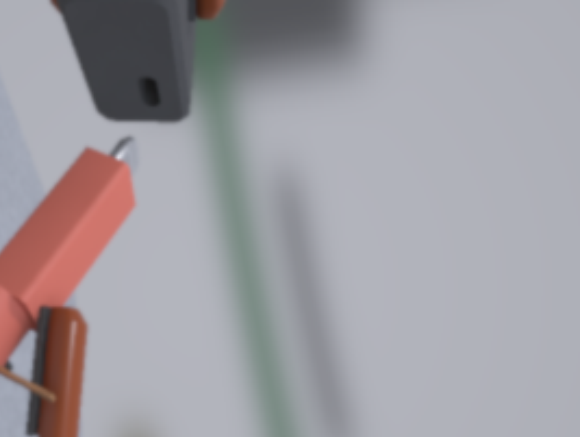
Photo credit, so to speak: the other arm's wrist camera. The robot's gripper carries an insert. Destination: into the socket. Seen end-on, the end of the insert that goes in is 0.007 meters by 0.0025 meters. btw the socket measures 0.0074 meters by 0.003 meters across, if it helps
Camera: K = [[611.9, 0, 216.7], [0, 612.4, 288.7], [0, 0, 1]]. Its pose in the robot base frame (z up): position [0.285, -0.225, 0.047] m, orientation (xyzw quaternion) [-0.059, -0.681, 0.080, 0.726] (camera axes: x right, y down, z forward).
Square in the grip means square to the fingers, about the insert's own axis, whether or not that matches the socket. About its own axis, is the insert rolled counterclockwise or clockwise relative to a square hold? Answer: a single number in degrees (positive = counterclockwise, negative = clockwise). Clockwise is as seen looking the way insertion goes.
-13
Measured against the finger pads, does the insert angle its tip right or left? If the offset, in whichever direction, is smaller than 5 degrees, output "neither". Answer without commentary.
Right
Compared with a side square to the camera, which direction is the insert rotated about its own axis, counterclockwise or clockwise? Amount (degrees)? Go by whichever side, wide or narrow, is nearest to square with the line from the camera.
Counterclockwise, 30 degrees
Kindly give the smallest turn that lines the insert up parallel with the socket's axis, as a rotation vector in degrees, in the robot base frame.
[24, -5, 10]
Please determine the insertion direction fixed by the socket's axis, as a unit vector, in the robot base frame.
[-0.28, -0.93, 0.25]
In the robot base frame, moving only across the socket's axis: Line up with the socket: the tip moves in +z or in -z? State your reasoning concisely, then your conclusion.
Move right ≈ 1.5 mm, along [-0.09, 0.29, 0.95]
Move away from the camera ≈ -1.1 mm, along [-0.96, 0.24, -0.17]
z: 1.5 × 0.95 + -1.1 × -0.17 = 1.6 mm
So: +z
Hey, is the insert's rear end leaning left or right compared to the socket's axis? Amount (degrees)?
Left, 26 degrees
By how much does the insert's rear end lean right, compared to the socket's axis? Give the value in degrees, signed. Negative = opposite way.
-26
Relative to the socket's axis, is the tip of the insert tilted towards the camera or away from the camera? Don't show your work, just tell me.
Away
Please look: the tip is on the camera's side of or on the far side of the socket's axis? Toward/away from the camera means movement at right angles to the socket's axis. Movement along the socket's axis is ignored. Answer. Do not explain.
Far side
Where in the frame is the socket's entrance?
[149, 92]
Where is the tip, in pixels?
[133, 149]
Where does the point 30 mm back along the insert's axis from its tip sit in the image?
[14, 303]
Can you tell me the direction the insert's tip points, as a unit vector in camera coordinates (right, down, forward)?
[0.46, -0.77, 0.44]
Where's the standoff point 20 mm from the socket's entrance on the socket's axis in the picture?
[138, 208]
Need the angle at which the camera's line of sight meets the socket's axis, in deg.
54 degrees
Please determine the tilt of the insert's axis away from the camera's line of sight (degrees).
57 degrees
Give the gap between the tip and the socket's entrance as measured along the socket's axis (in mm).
9.7 mm
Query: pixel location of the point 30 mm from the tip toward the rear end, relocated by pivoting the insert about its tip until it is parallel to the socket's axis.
[113, 341]
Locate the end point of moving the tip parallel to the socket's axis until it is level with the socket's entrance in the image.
[139, 94]
